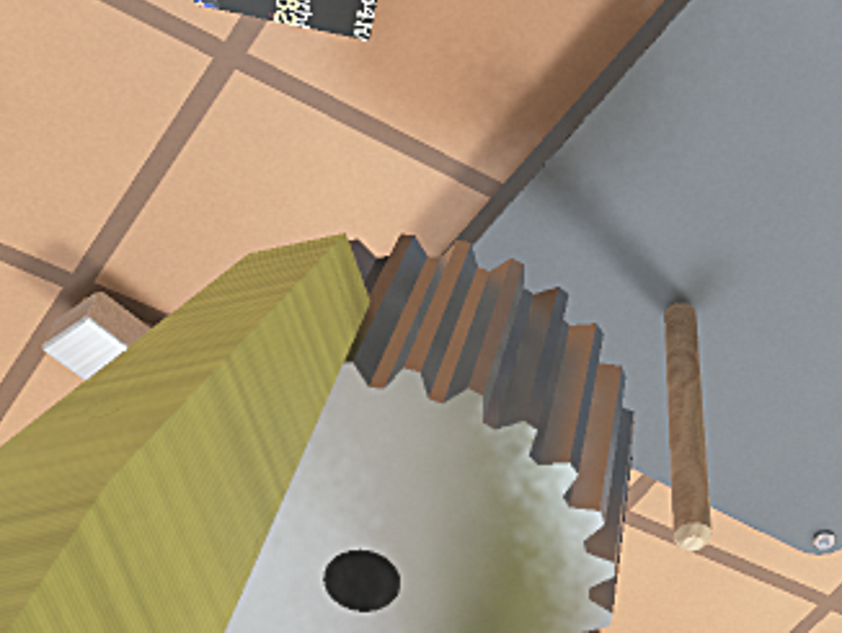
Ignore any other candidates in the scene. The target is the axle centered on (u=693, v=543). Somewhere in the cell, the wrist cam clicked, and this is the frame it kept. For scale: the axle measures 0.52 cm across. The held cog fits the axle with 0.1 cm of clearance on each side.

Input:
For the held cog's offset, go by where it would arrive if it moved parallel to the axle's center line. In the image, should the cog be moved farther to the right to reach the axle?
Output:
Yes

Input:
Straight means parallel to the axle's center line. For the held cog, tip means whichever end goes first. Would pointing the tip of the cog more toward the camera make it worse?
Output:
No

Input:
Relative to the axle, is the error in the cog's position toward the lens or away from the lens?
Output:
Toward the lens

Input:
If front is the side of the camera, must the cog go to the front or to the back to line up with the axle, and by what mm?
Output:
To the back, 33.2 mm.

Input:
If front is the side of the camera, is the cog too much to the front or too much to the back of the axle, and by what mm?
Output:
Too much to the front, 33.2 mm.

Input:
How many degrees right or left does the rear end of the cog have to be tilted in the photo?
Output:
5° right.

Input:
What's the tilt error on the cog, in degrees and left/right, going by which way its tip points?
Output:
5° right
